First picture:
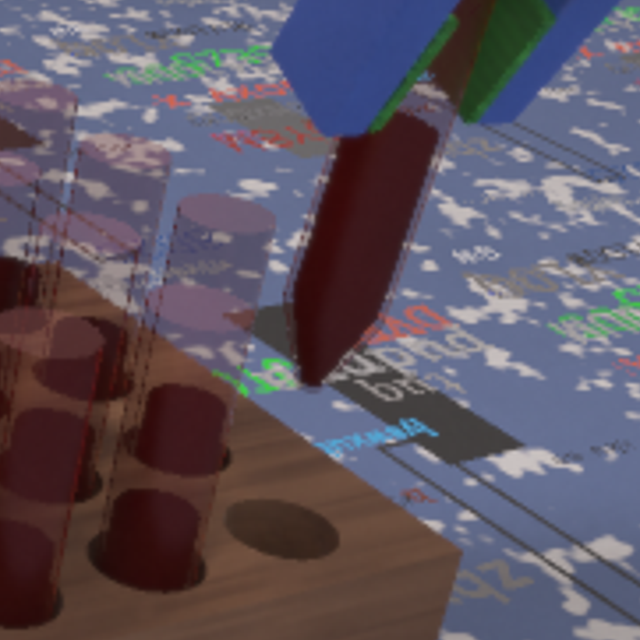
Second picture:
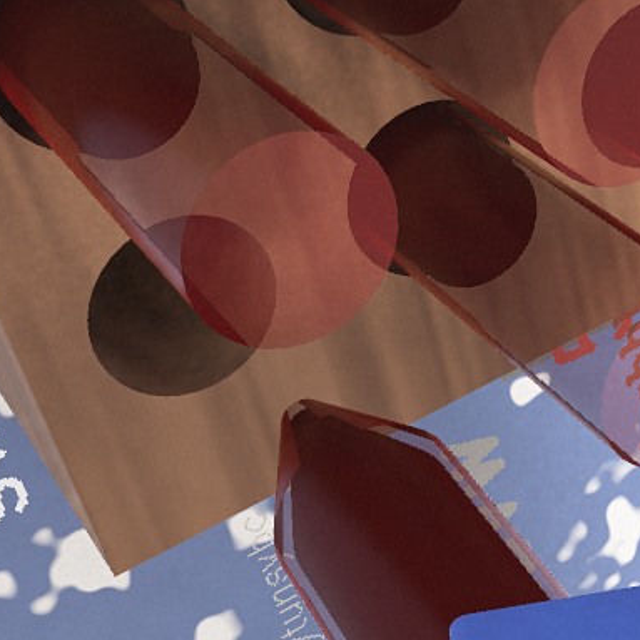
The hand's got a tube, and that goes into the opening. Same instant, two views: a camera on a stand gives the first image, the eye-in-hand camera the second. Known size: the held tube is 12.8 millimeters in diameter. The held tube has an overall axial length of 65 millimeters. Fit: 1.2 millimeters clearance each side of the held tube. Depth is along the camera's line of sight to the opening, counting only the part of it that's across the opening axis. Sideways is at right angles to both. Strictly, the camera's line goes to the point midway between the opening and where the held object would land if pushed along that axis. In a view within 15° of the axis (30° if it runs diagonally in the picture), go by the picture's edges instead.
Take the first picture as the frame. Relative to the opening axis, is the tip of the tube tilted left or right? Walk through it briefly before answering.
Tip at (307, 387)
30 mm back along its center line: (378, 173)
If it were straight, that would be at (360, 168)
The difference has a component of 18.1 px right
At about 8.58 px/mm, that's 18.1 / 8.58 = 2.1 mm
Its tail end leans asin(2.1 / 30) = 4° that way, so its tip points left
=> Left

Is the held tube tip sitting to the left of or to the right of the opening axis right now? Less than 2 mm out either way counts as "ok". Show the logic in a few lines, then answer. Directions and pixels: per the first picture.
Tip at (307, 387), opening at (281, 528)
Gap along the axis ≈ 20.7 mm
Pushed straight in, it lands at (274, 525)
Its miss has a component of 7.8 px left
Scale that way ≈ 7.86 px/mm
Offset = 7.8 / 7.86 = 1.0 mm
=> ok

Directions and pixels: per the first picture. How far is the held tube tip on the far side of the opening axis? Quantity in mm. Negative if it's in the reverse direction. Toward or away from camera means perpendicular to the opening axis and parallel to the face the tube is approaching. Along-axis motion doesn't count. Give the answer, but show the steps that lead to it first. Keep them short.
The first picture: tip at (307, 387), opening at (281, 528)
The second picture: tip at (303, 419), opening at (184, 307)
Let g be the gap along the axis, d the offset away from the first picture's camera, and s the offset to the right in the first picture
s ≈ -1.0 mm
In the first picture it looks 18.2 mm out along the axis: 0.87 g + 0.49 d = 18.2
In the second picture it looks 10.9 mm out along the axis: 0.53 g + 0.76 d + 0.36 s = 10.9
Solving: g = 20.7 mm, d = 0.4 mm
=> +0.4
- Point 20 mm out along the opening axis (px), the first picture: (314, 394)
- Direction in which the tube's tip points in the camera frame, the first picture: [-0.16, 0.86, 0.49]
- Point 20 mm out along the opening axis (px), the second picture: (288, 425)
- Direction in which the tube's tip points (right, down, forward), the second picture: [-0.45, -0.46, 0.76]
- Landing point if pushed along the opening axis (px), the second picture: (194, 297)

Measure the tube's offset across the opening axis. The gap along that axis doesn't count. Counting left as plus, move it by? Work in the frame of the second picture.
1.0 mm

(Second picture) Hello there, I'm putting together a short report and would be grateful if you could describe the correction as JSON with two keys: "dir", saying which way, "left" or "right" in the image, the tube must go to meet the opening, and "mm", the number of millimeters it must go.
{"dir": "left", "mm": 1.0}
